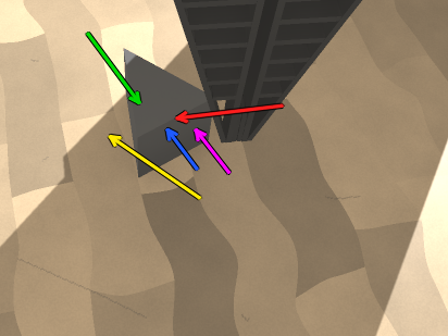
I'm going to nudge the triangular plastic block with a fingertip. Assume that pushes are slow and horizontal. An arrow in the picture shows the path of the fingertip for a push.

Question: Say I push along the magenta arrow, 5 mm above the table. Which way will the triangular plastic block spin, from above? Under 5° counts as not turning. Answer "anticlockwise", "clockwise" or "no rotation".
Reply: anticlockwise
